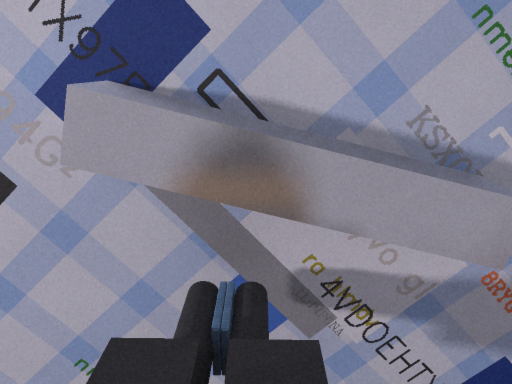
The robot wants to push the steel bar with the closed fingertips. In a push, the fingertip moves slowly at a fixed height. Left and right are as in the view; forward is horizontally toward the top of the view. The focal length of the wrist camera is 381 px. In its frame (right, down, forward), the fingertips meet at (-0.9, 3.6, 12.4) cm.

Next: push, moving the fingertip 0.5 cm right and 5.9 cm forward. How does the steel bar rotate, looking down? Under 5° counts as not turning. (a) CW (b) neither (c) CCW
a

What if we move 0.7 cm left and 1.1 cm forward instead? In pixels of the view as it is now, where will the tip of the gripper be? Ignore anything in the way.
(203, 272)

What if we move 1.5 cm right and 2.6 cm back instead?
(273, 365)

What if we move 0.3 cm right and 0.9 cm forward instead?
(236, 276)

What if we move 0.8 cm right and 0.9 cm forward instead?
(252, 278)
